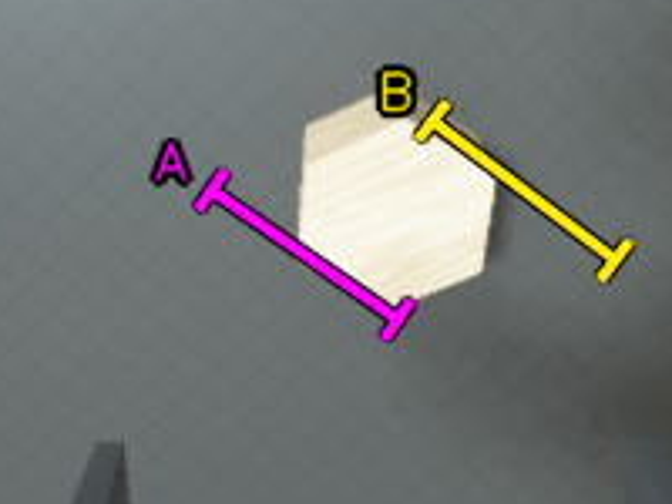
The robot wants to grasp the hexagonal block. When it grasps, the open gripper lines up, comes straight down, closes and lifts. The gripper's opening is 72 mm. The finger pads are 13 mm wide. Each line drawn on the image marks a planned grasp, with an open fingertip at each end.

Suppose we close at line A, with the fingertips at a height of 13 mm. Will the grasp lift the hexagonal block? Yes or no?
No
